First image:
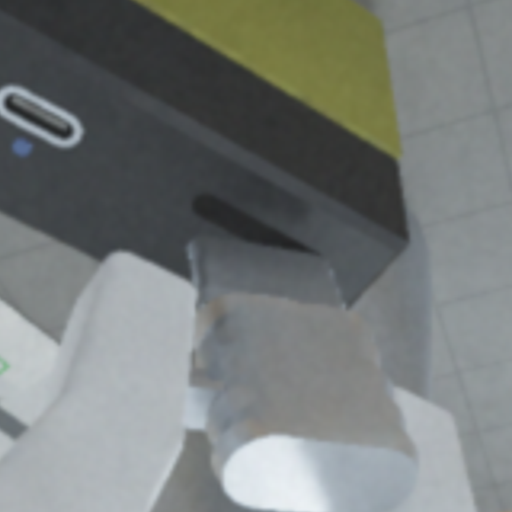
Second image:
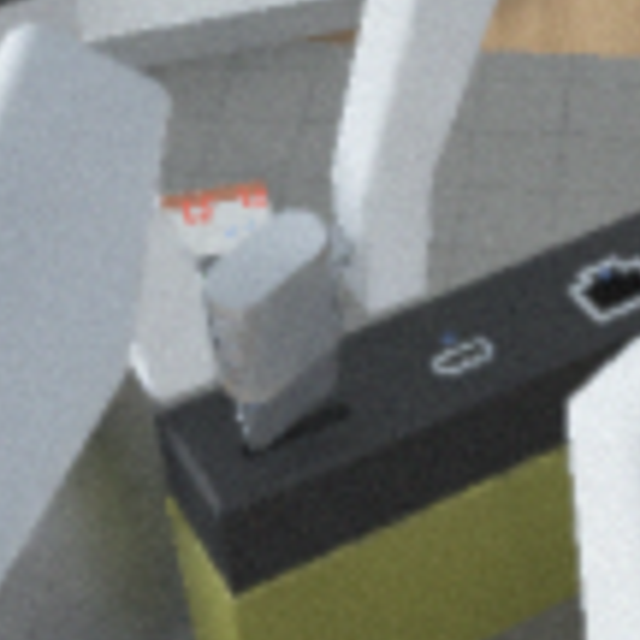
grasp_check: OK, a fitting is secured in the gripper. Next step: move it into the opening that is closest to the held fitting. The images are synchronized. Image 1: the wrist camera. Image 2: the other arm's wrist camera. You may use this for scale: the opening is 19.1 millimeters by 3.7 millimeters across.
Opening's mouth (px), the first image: (259,234)
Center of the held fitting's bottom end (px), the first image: (259,254)
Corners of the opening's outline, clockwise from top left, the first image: (202,189), (329,257), (312,276), (187,210)
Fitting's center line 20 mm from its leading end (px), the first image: (287,354)
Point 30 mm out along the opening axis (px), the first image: (256,406)
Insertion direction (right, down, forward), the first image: [-0.01, -0.70, 0.71]
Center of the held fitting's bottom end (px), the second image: (293,412)
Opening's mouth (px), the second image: (295,430)
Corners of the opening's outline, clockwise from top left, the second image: (235,446), (343,399), (354,414), (246,461)
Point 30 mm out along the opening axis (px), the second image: (277,289)
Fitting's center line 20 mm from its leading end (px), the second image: (279,338)
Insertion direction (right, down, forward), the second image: [0.04, 0.72, 0.69]
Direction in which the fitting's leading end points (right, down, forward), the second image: [0.04, 0.58, 0.81]
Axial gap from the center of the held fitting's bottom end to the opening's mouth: 4 mm
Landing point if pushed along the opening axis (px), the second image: (295,430)
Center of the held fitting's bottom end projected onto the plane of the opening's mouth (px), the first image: (259,234)
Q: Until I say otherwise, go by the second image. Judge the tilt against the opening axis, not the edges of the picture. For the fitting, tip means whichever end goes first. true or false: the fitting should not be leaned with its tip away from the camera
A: true
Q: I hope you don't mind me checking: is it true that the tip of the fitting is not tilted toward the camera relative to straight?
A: Yes
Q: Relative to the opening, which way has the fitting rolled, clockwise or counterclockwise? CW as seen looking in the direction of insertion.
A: Counterclockwise
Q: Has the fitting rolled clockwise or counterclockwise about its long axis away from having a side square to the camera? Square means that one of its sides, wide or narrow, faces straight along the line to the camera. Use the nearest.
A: Counterclockwise
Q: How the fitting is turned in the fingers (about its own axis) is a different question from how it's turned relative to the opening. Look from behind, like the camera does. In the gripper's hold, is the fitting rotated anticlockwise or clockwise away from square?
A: It's rotated anticlockwise by 16 degrees.
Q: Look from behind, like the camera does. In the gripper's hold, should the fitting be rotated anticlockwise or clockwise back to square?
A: It should be rotated clockwise by 16 degrees.
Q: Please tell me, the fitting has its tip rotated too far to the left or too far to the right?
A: Too far to the right.
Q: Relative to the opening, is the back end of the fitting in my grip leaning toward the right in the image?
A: No
